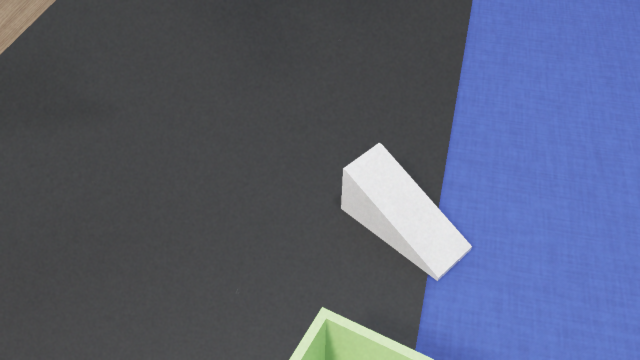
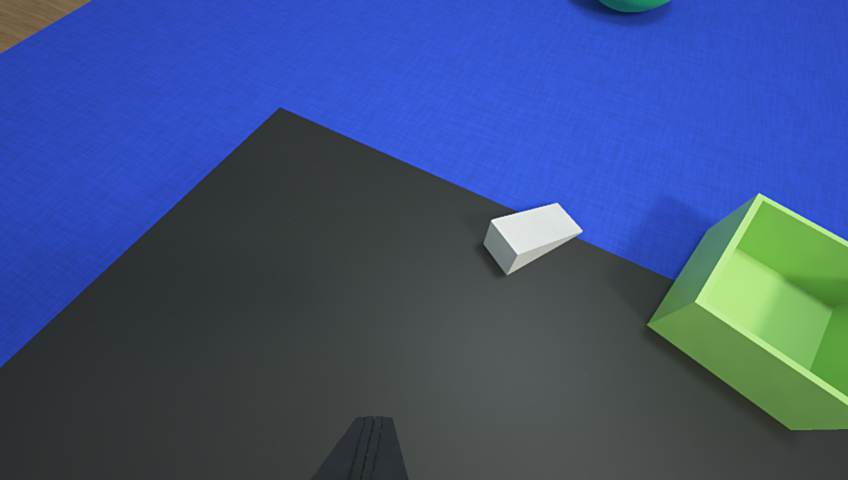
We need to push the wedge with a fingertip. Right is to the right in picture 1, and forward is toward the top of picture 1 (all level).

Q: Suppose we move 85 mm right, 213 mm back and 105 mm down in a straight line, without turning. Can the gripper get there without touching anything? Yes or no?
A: No
